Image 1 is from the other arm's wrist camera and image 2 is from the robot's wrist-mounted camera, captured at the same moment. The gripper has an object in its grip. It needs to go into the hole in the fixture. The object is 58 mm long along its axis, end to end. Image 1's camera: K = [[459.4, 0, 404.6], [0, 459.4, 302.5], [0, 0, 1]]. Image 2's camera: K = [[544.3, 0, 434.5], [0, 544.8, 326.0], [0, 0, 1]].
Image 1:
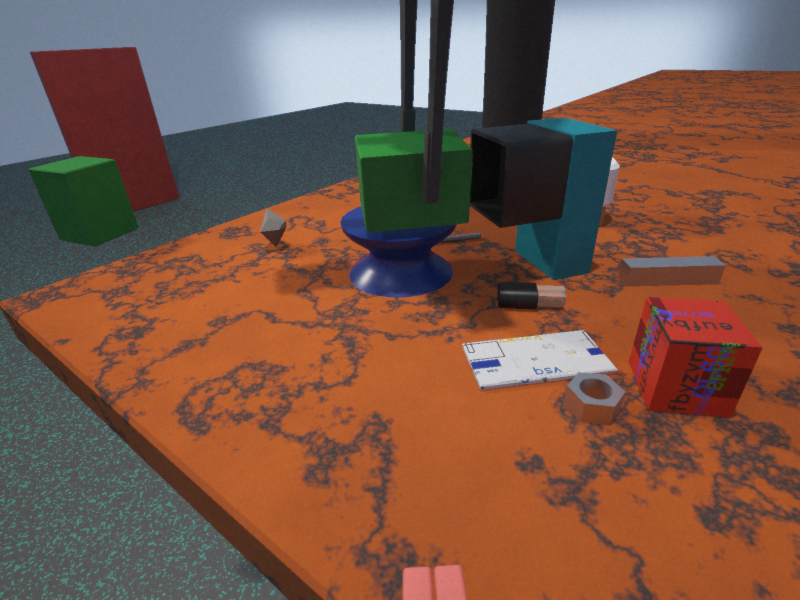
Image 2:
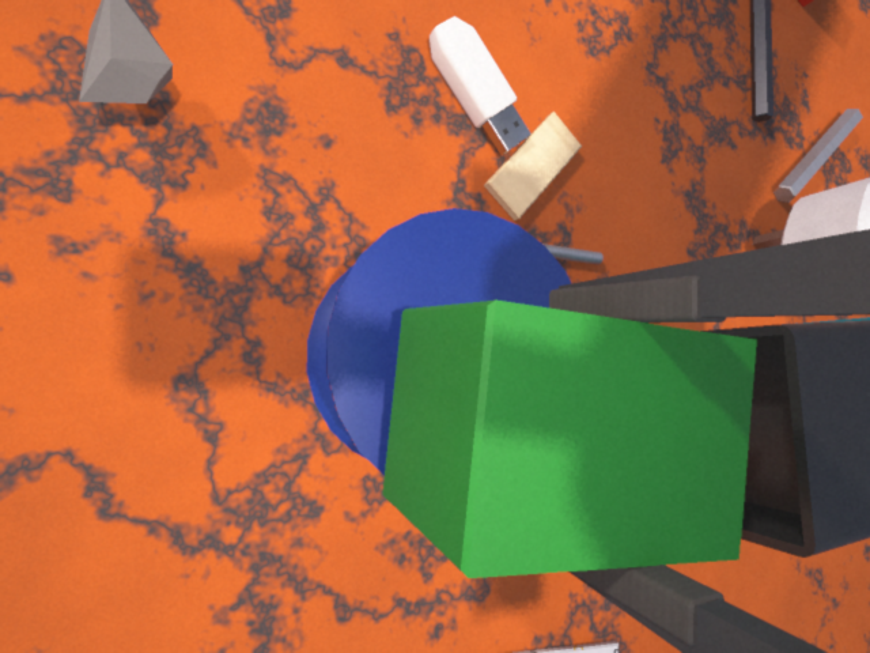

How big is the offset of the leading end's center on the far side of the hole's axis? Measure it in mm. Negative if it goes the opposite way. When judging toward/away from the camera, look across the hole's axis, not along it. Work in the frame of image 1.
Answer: 1
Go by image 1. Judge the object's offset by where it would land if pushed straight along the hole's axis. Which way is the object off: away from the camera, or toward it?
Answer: away
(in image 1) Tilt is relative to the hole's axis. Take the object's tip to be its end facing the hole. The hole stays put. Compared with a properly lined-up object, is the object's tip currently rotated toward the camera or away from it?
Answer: The tip is rotated 8° toward the camera.
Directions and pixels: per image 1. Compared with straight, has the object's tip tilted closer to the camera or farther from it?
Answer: Closer to the camera.
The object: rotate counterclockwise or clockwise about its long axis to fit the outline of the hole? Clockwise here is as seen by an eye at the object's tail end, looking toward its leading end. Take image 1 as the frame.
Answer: Counterclockwise
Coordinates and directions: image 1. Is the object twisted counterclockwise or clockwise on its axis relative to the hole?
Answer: Clockwise
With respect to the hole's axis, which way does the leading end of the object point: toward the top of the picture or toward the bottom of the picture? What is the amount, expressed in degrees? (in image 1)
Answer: Down, 2°
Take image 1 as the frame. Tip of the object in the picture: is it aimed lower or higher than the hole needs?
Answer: lower
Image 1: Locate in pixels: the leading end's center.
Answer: (461, 174)
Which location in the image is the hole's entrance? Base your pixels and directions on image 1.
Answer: (486, 177)
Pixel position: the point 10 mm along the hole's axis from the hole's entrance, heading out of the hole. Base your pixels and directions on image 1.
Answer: (470, 179)
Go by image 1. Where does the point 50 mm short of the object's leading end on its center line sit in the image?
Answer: (374, 182)
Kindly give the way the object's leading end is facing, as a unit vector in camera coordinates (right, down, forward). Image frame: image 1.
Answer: [0.99, -0.11, 0.11]
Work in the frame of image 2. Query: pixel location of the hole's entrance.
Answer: (704, 429)
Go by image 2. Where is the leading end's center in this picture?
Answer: (666, 430)
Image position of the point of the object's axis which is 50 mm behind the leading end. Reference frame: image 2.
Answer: (464, 418)
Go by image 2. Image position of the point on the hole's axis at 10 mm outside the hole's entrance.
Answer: (673, 434)
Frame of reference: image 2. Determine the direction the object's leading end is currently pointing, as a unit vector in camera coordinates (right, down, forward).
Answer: [0.92, 0.11, 0.38]
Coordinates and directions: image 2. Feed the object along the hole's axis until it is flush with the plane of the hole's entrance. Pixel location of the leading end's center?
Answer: (713, 423)
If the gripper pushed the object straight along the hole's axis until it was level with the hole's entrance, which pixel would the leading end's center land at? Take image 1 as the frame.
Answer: (485, 172)
